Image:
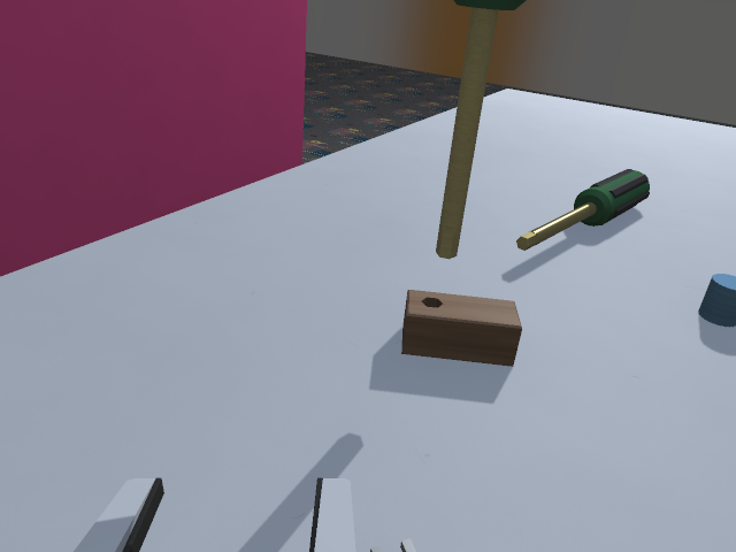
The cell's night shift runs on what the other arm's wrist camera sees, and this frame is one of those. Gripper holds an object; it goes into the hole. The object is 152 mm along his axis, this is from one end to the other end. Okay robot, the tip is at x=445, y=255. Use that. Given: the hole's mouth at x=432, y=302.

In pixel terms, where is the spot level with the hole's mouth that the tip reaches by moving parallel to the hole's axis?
x=437, y=308
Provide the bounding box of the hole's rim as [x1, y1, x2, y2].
[421, 297, 442, 307]
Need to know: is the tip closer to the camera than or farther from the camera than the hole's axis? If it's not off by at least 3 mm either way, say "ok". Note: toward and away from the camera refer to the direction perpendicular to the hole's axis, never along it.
closer
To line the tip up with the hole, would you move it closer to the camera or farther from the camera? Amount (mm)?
farther, 4.2 mm
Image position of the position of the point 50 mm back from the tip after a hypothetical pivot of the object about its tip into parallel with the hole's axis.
x=468, y=115
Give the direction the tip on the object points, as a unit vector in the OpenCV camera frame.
[-0.08, 0.88, 0.46]
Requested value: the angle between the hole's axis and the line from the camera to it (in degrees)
61°
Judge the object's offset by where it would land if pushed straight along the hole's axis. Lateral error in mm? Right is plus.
2.3 mm
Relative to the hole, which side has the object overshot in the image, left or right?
Right
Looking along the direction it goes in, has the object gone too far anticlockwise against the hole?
No
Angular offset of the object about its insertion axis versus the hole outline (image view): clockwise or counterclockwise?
clockwise
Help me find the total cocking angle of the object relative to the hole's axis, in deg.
0°
